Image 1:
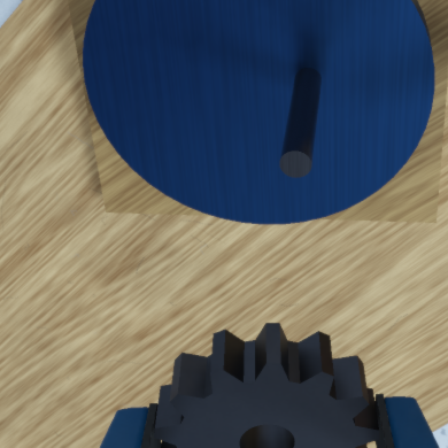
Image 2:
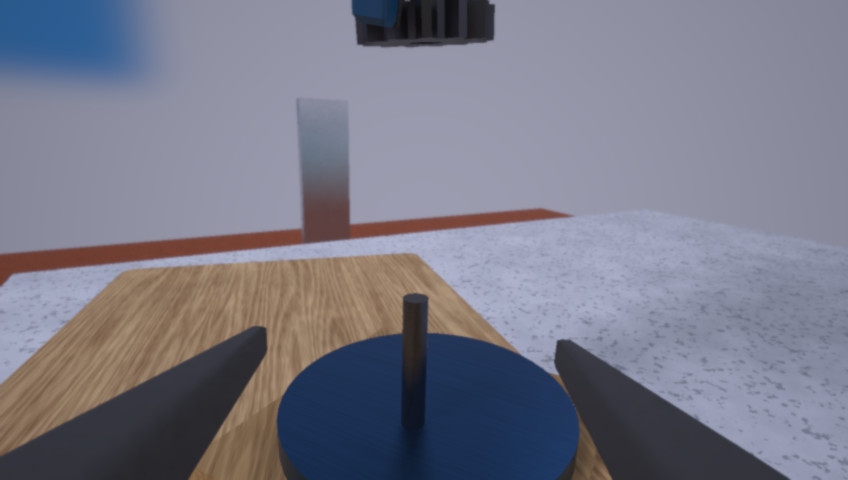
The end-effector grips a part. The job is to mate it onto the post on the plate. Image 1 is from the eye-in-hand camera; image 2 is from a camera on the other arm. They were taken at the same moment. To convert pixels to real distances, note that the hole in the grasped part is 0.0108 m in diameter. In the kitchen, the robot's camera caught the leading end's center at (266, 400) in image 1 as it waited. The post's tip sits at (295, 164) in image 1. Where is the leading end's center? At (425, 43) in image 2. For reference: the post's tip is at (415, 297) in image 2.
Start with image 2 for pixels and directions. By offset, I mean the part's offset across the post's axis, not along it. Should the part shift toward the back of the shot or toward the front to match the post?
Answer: Toward the back
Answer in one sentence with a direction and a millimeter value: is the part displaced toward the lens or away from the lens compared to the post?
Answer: It is displaced 2.5 mm toward the lens.
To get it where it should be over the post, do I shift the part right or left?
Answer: left
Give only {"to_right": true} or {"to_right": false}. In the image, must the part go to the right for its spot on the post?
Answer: {"to_right": false}
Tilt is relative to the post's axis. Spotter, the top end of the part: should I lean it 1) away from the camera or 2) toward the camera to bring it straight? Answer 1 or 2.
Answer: 1
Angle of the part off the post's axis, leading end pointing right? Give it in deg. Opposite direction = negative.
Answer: 3
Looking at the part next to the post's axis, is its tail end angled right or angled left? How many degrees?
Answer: 3° left
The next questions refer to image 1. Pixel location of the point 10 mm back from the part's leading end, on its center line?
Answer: (267, 442)
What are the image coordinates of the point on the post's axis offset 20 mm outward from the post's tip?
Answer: (289, 205)
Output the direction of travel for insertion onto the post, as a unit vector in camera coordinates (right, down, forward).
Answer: [0.07, -0.50, 0.86]
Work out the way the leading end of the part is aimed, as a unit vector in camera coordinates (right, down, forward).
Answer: [-0.05, -0.50, 0.86]
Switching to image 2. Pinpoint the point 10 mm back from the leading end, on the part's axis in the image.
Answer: (424, 8)
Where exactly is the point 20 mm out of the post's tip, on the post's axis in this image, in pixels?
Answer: (417, 246)
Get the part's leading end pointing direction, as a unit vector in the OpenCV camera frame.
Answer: [0.03, 0.94, 0.35]
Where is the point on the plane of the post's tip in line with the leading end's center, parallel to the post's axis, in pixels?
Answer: (418, 300)
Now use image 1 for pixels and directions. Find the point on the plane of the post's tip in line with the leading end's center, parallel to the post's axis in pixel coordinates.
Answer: (300, 158)
